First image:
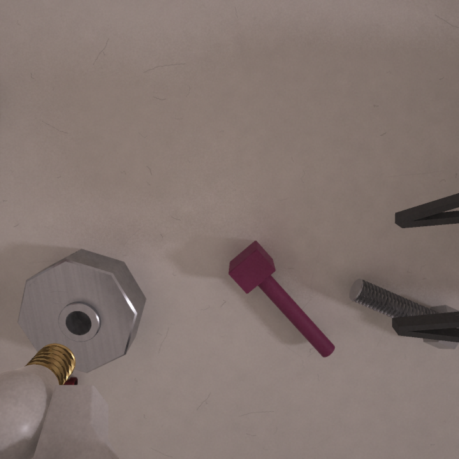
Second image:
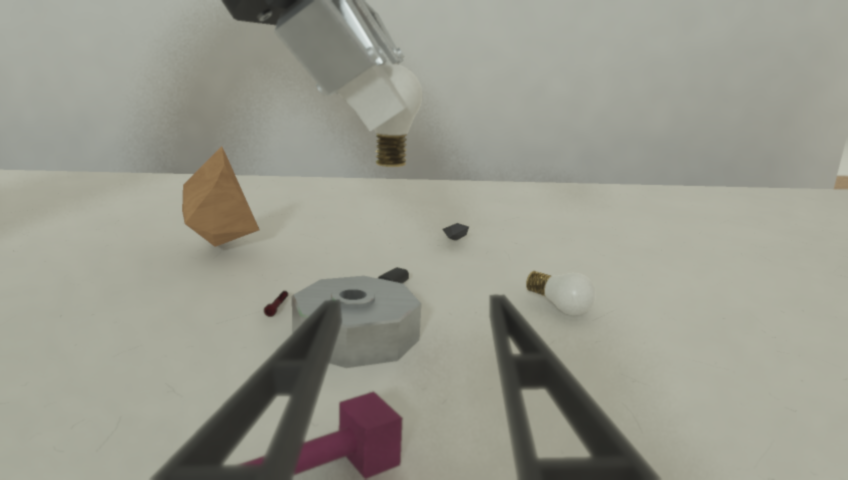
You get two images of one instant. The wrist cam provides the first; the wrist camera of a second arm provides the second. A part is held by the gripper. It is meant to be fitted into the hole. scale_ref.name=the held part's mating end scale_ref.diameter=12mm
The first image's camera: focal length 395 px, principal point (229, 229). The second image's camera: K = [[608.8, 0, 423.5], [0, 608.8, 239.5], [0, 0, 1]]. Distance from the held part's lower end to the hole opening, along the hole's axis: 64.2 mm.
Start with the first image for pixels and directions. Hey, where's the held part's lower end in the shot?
(57, 360)
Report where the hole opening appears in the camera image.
(78, 323)
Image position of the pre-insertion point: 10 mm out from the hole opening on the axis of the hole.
(69, 333)
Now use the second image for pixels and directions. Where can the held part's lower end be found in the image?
(391, 164)
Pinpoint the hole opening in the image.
(353, 294)
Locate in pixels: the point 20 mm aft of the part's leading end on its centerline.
(392, 111)
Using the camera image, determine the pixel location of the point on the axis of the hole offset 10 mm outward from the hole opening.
(353, 273)
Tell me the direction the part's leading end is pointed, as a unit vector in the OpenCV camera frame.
[-0.03, 0.95, 0.30]
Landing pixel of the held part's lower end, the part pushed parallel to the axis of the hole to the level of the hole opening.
(385, 318)
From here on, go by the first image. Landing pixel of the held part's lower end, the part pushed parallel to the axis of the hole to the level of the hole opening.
(120, 286)
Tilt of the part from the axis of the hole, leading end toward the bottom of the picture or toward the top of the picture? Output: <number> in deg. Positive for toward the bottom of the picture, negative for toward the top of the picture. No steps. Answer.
-1
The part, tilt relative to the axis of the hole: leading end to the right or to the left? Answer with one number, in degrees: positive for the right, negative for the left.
0
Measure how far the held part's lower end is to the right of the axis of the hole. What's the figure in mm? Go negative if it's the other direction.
+21
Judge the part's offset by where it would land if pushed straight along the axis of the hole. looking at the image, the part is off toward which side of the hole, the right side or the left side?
the right side
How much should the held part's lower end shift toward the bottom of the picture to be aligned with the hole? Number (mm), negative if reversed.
+19
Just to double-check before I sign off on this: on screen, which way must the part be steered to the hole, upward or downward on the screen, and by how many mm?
Downward, 19 mm
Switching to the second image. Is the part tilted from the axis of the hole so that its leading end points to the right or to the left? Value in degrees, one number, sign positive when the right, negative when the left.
+1
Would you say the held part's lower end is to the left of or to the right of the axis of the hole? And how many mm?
14 mm right
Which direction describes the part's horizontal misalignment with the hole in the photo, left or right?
Right
